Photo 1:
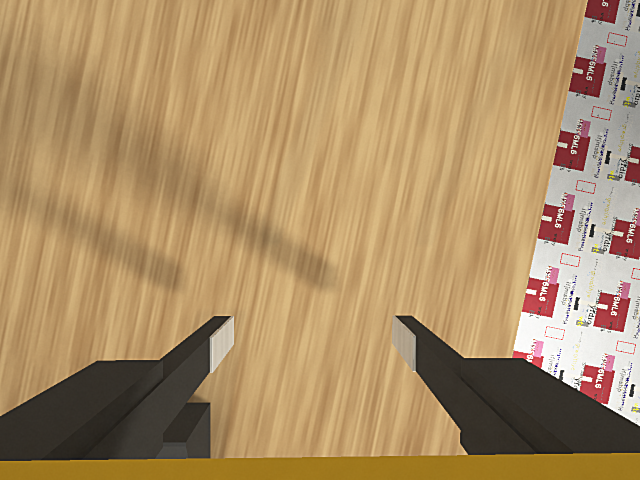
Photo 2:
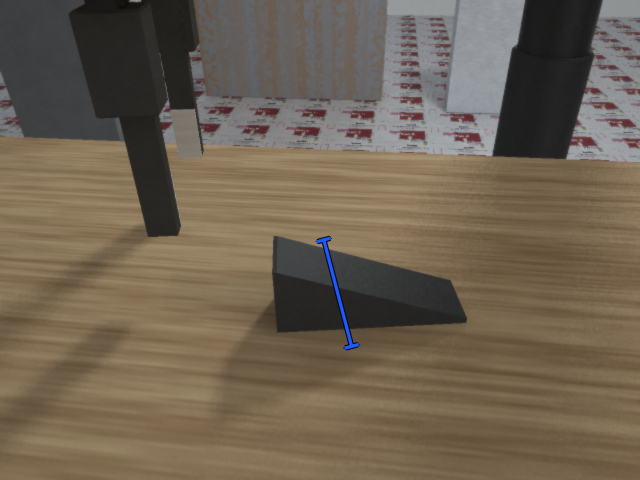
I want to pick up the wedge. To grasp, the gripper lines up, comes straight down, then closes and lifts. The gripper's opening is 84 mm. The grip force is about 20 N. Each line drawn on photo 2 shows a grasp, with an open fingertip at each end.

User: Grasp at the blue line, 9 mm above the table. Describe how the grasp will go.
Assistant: It's held firmly, and lifts cleanly.
